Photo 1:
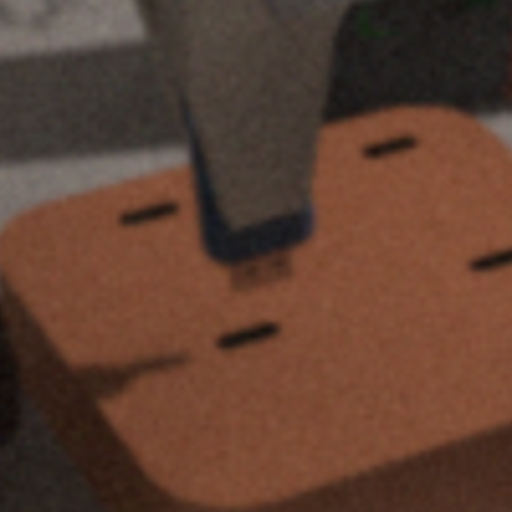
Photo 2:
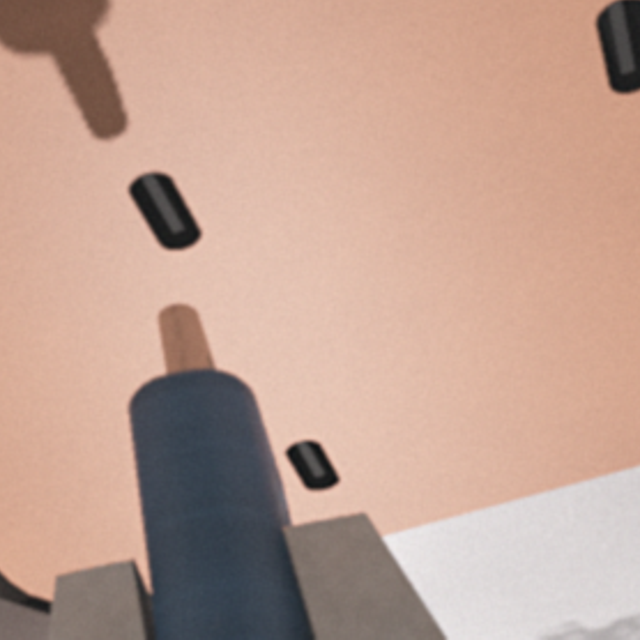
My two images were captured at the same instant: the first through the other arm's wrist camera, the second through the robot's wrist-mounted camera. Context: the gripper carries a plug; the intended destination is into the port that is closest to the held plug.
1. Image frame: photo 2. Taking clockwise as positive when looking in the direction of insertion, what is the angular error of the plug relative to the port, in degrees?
7.1°
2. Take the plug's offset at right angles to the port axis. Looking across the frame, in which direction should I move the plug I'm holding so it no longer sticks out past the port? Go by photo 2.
To the right.
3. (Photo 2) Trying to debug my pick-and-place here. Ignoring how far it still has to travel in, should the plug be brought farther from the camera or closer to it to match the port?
Closer
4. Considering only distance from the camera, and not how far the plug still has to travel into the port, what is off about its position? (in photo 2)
It is too far from the camera
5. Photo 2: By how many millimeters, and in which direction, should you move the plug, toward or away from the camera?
1.5 mm toward the camera
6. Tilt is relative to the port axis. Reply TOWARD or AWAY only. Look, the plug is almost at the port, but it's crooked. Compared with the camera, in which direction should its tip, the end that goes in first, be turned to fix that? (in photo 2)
TOWARD
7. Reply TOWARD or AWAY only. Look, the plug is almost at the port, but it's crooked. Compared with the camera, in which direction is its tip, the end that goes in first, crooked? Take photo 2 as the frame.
AWAY
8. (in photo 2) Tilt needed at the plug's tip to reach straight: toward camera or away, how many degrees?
Toward, 6.6°
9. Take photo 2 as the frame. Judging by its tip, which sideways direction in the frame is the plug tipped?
Right
